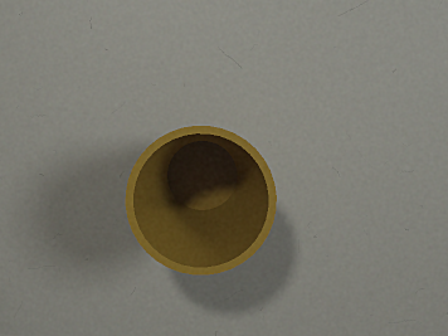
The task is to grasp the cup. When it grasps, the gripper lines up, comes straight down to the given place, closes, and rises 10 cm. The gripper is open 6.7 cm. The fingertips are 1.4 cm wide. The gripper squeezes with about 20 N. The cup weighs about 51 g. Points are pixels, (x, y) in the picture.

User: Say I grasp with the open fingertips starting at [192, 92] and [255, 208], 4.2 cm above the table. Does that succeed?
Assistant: No.
